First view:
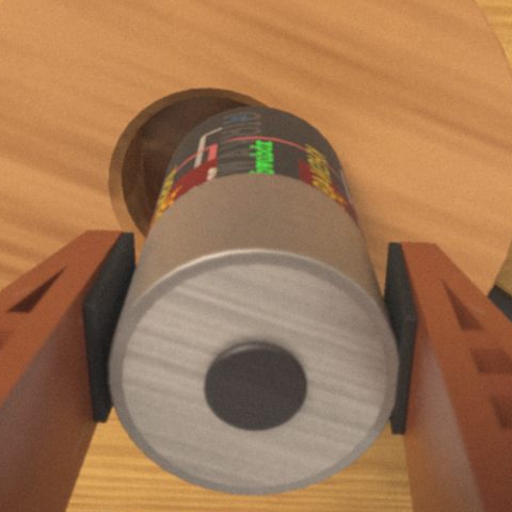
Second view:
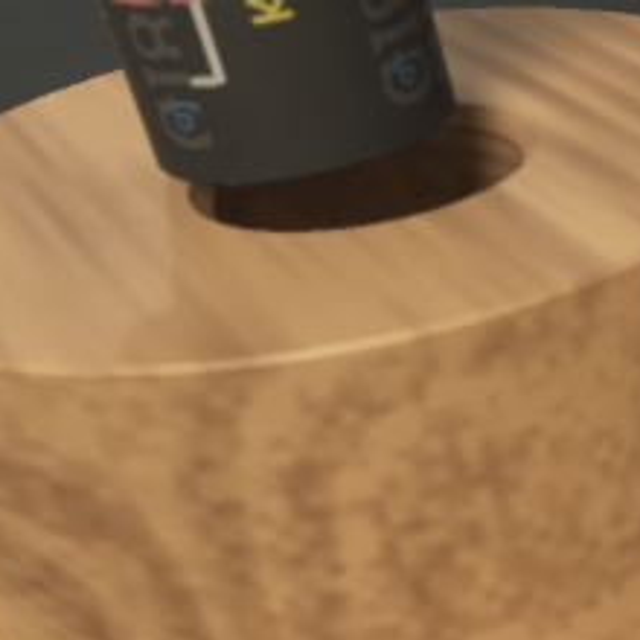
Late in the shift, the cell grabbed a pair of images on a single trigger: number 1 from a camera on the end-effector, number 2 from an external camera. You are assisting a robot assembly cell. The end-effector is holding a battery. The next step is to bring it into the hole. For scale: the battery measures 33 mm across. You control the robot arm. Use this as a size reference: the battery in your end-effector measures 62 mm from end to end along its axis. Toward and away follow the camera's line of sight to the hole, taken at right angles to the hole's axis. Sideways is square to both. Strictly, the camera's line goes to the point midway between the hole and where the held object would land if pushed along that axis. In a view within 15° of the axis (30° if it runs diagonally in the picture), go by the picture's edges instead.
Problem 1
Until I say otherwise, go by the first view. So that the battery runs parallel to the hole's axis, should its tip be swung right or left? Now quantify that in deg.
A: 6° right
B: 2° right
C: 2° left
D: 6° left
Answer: B
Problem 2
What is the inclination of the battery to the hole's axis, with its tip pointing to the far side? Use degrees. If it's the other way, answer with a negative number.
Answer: 1
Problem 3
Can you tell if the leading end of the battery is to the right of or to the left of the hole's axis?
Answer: right
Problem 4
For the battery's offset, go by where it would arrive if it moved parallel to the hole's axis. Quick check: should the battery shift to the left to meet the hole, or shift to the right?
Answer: It should shift to the left.
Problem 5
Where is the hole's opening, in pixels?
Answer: (211, 190)
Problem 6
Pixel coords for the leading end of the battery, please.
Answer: (255, 195)
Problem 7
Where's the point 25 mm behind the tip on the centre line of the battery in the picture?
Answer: (255, 251)
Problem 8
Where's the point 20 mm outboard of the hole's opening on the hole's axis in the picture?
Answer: (200, 233)
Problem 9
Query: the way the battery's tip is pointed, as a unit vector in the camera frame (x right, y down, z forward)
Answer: [-0.05, -0.43, 0.90]
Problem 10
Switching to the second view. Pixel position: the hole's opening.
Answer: (365, 162)
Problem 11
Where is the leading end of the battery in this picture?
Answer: (309, 132)
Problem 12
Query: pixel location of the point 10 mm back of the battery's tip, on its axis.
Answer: (281, 43)
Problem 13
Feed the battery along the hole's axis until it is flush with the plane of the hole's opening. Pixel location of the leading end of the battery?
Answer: (315, 151)
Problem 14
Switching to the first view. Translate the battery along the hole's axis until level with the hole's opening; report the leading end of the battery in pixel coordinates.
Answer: (256, 190)
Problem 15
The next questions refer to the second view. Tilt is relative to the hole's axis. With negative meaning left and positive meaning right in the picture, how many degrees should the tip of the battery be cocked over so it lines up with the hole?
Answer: -2°
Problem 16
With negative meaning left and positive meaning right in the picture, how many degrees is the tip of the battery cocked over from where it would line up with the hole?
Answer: 2°
